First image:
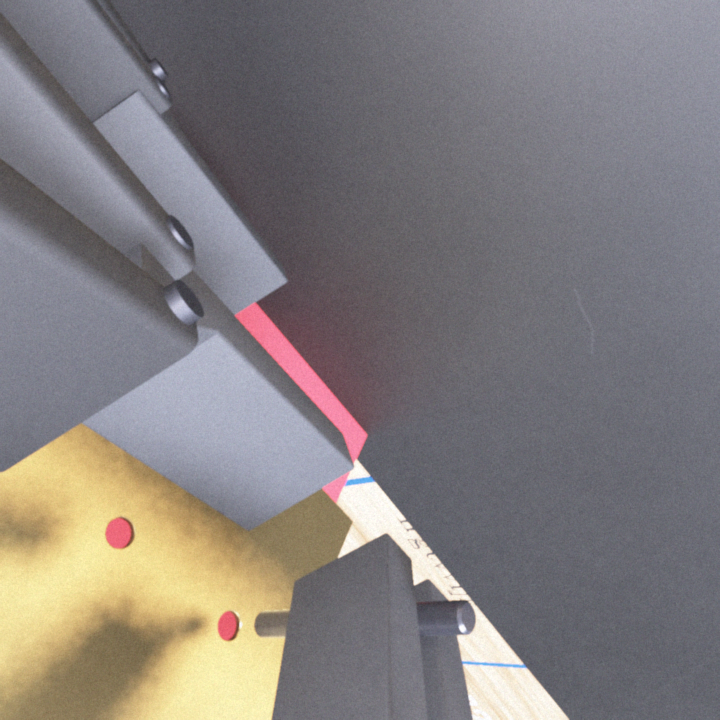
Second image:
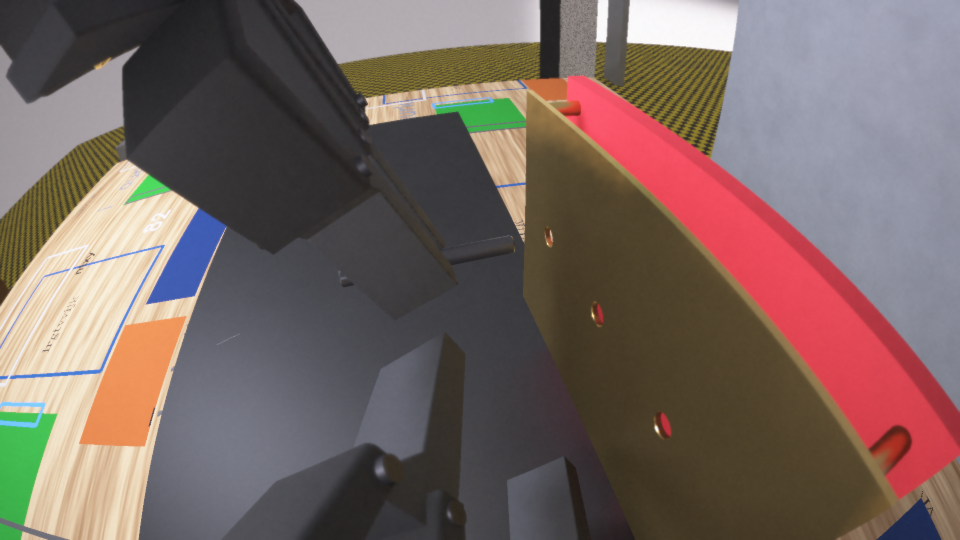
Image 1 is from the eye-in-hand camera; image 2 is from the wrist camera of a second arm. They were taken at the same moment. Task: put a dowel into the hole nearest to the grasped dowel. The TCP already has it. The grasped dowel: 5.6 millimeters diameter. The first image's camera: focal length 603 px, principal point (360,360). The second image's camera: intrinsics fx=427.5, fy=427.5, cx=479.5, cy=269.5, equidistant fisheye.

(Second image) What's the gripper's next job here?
It's lined up and straight, so slide it straight in.
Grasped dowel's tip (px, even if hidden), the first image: (262,624)
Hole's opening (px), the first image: (229,625)
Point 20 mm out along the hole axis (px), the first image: (286,623)
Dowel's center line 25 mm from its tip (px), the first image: (344,621)
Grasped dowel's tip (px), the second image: (512,243)
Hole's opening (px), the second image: (548,236)
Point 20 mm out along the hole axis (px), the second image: (487,248)
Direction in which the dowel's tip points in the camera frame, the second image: [0.97, -0.20, 0.16]
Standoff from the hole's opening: 11.9 mm
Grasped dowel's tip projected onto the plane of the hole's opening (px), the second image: (548,236)
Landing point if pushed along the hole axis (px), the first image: (229,625)
